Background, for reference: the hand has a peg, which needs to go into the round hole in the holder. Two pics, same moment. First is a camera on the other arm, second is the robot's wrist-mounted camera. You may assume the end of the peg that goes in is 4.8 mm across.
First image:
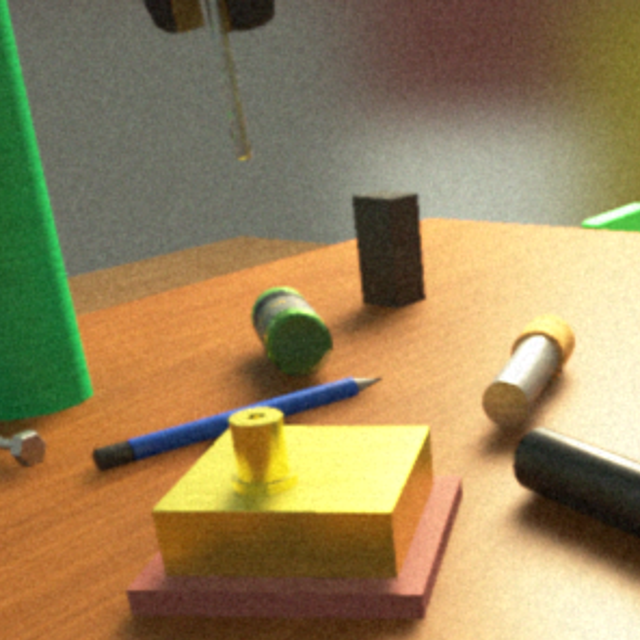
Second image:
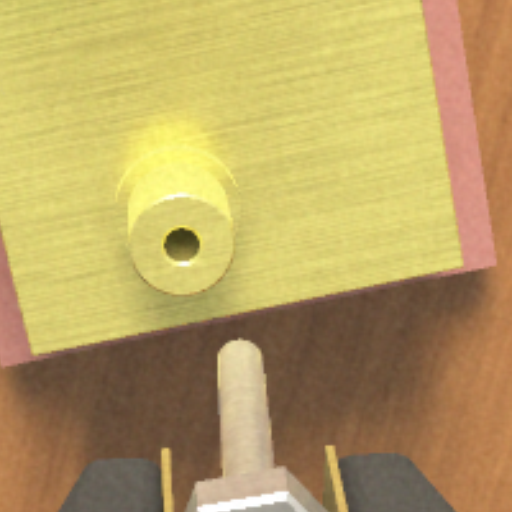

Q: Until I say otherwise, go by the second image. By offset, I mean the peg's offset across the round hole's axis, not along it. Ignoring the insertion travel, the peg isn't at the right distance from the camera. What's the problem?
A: It's too close to the camera.
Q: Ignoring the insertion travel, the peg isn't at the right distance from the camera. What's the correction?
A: Move it farther from the camera.
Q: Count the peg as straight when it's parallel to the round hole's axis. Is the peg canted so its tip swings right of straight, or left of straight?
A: Right
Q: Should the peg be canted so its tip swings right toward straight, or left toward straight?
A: Left
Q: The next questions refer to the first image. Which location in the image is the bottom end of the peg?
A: (244, 158)
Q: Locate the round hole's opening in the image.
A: (255, 416)
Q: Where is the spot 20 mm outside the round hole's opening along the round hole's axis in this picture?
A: (244, 350)
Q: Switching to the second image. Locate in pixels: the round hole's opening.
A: (182, 246)
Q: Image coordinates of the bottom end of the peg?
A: (239, 358)
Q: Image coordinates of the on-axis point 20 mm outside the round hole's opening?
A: (187, 289)
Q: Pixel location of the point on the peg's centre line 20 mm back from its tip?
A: (246, 440)
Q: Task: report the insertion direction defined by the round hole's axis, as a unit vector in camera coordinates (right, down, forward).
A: [-0.03, -0.33, 0.94]
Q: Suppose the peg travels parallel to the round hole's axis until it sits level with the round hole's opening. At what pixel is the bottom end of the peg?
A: (207, 183)
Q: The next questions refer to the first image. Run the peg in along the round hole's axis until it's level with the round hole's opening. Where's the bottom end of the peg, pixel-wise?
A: (281, 406)
